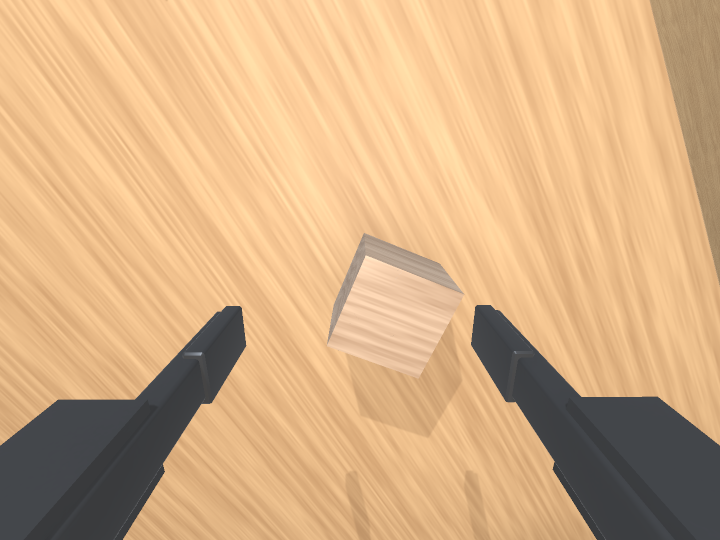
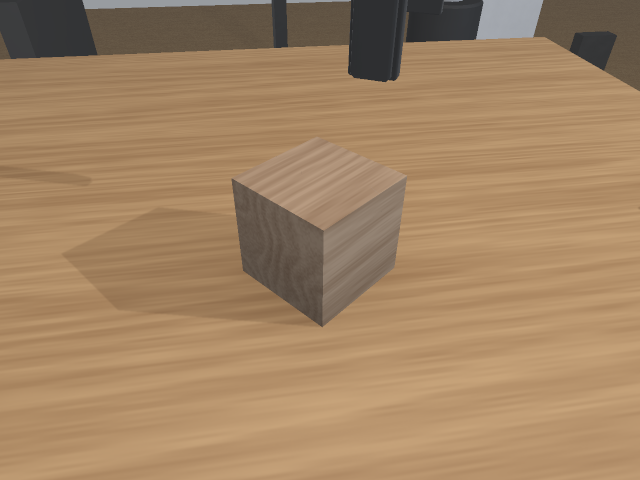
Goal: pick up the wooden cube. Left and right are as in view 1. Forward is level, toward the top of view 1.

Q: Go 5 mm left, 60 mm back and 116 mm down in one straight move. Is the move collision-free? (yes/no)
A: no
